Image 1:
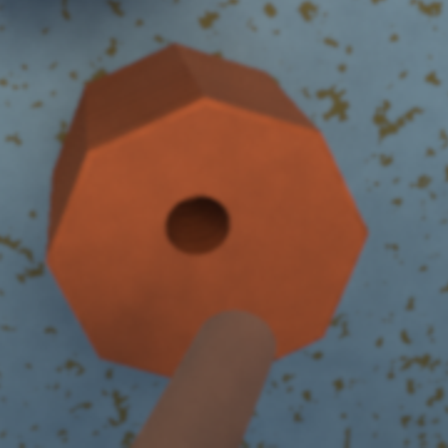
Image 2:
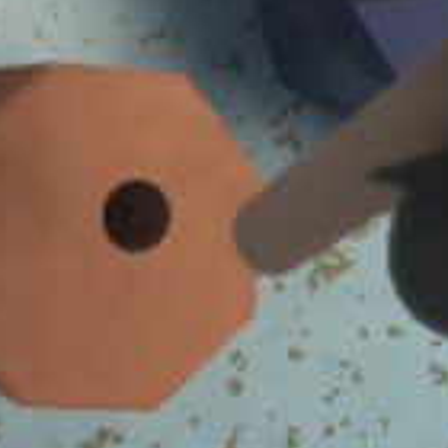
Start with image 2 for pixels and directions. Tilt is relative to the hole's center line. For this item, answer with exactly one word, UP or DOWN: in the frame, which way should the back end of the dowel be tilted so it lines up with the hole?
DOWN
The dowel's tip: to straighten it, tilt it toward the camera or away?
Toward, by 7°.
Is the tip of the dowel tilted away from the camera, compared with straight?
Yes
